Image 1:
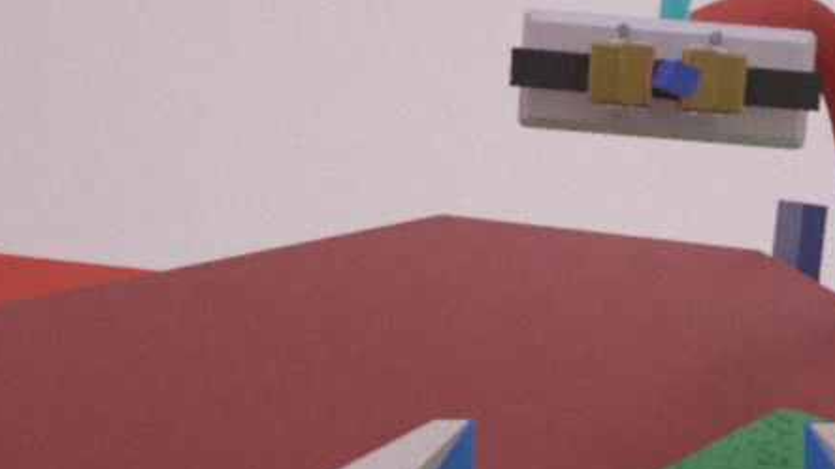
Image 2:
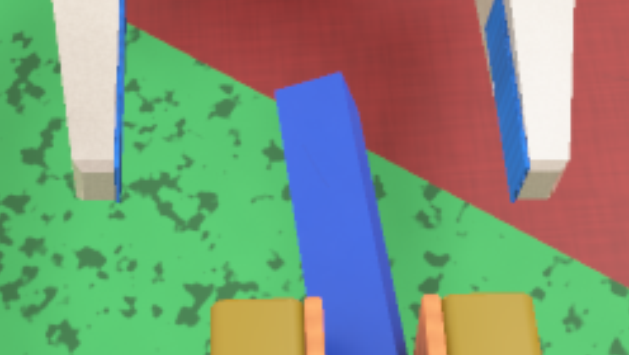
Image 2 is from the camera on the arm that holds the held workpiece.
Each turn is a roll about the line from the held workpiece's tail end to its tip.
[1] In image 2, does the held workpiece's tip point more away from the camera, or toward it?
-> away
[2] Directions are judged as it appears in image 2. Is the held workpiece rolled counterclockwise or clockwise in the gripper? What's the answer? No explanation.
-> counterclockwise
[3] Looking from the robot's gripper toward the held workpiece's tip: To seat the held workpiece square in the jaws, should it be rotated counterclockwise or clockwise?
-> clockwise
